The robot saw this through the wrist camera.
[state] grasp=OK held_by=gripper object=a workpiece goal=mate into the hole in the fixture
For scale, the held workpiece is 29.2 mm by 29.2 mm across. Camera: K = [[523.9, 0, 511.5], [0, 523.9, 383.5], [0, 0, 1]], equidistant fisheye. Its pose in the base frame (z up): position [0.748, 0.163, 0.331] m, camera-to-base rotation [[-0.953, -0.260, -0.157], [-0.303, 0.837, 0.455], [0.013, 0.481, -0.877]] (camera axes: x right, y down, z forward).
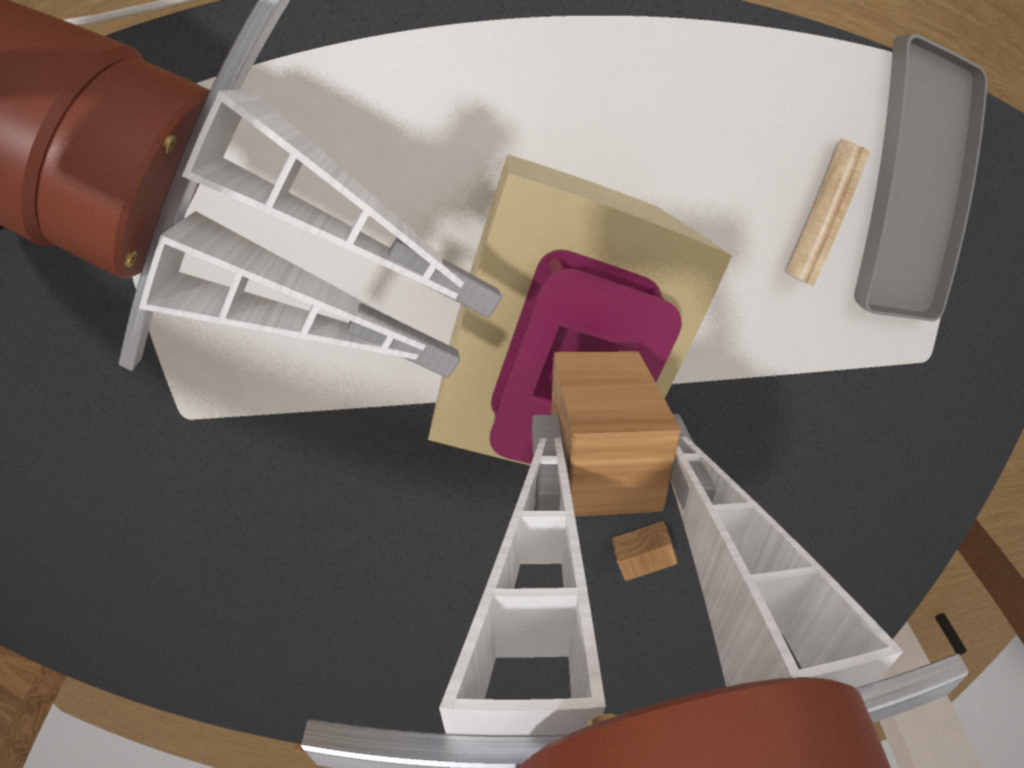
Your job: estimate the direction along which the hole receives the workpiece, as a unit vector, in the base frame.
[0.00, 0.00, -1.00]
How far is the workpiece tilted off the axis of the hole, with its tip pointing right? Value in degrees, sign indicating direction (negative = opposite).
-1
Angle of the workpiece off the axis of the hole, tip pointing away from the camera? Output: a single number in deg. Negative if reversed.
-1
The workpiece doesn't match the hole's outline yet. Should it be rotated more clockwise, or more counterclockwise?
It should be rotated more clockwise.
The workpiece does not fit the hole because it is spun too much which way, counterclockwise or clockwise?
counterclockwise
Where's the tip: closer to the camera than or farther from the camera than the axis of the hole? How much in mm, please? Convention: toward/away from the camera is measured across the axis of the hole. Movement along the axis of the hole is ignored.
Closer, 3 mm
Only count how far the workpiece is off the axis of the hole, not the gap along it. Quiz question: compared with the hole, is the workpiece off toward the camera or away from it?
Toward it
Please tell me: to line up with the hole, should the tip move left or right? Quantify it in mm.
Left, 2 mm
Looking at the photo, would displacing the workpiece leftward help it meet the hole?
Yes
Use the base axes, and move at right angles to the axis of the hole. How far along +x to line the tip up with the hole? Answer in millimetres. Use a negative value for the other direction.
0
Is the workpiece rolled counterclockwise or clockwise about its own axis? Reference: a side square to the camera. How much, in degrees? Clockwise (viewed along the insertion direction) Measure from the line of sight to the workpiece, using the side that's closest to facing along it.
Clockwise, 20°
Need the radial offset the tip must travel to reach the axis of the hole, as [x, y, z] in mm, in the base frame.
[0.1, 3.2, 0.0]
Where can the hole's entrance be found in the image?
[583, 373]
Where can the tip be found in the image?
[593, 388]
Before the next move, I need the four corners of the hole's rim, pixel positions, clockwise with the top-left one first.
[559, 326], [635, 350], [604, 416], [532, 396]
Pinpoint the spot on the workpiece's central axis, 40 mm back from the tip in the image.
[615, 457]
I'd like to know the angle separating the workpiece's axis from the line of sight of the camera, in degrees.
31°
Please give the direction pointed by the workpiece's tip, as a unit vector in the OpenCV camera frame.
[-0.03, -0.49, 0.87]
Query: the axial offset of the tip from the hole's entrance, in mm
17 mm
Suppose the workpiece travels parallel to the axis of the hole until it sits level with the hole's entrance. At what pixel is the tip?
[586, 366]
